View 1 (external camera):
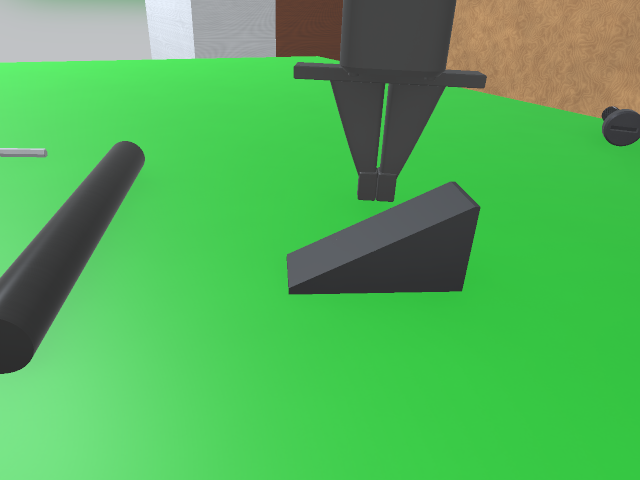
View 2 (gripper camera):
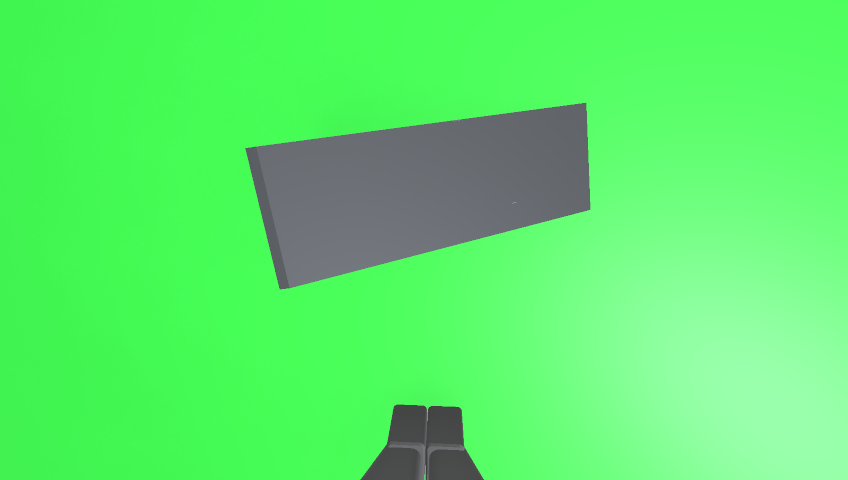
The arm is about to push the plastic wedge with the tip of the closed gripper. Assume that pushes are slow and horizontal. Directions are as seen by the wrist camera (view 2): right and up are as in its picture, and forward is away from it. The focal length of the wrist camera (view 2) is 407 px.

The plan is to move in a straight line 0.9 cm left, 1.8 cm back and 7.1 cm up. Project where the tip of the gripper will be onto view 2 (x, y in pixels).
[393, 169]

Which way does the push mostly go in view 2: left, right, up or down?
up

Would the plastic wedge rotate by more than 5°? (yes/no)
yes
